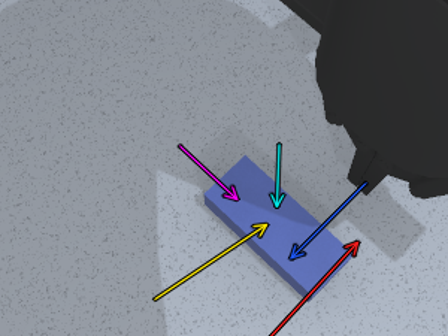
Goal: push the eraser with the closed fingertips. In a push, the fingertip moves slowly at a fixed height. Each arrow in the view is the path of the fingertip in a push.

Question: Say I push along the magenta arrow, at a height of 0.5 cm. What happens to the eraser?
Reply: It slides along with almost no turn.
